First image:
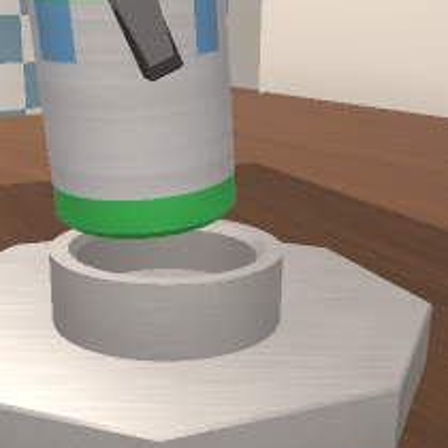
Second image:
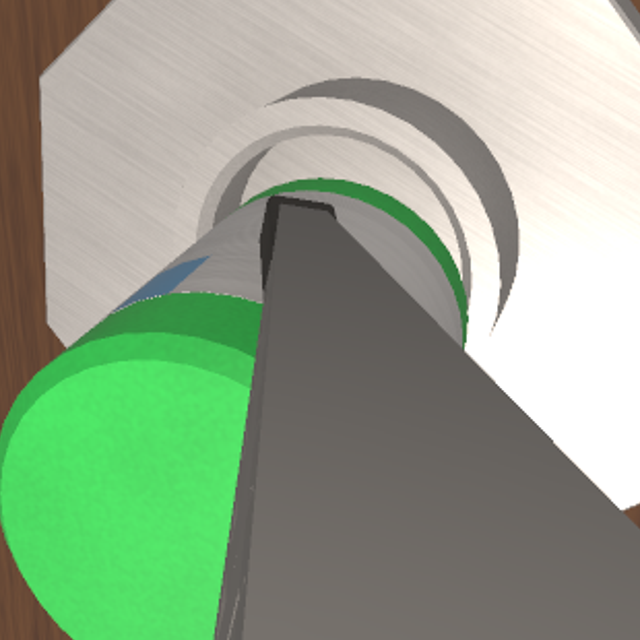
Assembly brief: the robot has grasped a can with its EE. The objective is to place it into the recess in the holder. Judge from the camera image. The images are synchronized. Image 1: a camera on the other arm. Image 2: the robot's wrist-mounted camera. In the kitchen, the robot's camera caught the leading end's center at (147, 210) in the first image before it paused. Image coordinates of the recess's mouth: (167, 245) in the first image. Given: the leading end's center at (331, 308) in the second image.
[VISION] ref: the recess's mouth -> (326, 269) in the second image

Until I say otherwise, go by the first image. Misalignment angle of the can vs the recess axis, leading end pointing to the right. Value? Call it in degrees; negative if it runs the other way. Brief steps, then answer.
Leading end at (147, 210)
30 mm back along its center line: (136, 89)
If it were straight, that would be at (146, 88)
The difference has a component of 9.8 px to the left
At about 4.24 px/mm, that's 9.8 / 4.24 = 2.3 mm
Its back end leans asin(2.3 / 30) = 4° that way, so its leading end points to the right
=> 4
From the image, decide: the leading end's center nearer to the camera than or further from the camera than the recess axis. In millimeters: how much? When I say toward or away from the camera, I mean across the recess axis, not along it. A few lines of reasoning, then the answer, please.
The first image: leading end at (147, 210), recess at (167, 245)
The second image: leading end at (331, 308), recess at (326, 269)
Let g be the gap along the axis, d the offset away from the first image's camera, and s the offset to the right in the first image
s ≈ -4.9 mm
In the first image it looks 8.7 mm out along the axis: 0.96 g + 0.29 d = 8.7
In the second image it looks 3.9 mm out along the axis: 0.47 g + 0.85 d + 0.23 s = 3.9
Solving: g = 8.7 mm, d = 1.1 mm
=> further, 1.1 mm
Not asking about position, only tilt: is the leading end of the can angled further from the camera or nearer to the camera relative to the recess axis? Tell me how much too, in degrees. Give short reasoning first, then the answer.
If it were straight, the can would be seen about 75° from end-on
It's seen about 72° from end-on
Its back end leans 75 - 72 = 3° nearer to the camera, so its leading end points further from the camera
=> further, 3°
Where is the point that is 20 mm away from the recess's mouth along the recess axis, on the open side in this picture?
(167, 167)
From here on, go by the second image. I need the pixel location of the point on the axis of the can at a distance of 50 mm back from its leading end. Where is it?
(229, 462)
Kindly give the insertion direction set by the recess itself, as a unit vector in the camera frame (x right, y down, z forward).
[0.38, -0.35, 0.86]
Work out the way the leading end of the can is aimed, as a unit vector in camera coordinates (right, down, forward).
[0.29, -0.34, 0.90]
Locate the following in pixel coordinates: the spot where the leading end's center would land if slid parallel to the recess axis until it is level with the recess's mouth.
(348, 289)
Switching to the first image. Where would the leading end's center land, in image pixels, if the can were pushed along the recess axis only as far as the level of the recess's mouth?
(148, 244)
